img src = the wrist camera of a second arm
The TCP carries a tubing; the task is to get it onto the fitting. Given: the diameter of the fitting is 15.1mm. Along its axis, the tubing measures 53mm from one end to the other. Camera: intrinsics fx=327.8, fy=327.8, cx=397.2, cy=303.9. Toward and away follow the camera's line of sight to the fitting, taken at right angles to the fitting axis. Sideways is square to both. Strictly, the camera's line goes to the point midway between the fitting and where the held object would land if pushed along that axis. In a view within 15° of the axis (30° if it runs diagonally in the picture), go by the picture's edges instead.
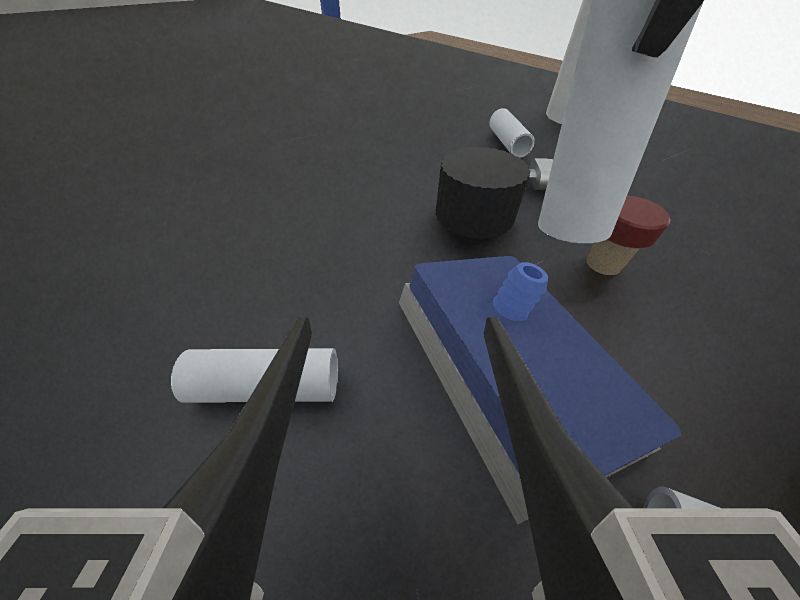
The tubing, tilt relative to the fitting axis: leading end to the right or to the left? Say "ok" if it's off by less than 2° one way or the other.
Right
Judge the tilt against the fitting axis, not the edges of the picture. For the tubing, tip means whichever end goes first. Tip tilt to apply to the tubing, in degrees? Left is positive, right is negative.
+15°
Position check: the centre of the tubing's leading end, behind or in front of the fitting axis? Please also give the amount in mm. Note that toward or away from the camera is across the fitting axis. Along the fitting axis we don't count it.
In front, 14.1 mm
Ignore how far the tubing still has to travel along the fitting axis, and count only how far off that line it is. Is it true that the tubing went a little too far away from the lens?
No
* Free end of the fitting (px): (532, 272)
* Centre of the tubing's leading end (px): (573, 228)
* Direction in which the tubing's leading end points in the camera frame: [0.04, 0.79, 0.61]
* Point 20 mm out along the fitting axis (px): (562, 225)
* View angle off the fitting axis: 61°
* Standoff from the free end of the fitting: 25.8 mm
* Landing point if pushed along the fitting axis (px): (529, 294)
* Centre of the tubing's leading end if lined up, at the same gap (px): (572, 209)
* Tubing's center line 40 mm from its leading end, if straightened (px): (686, 57)
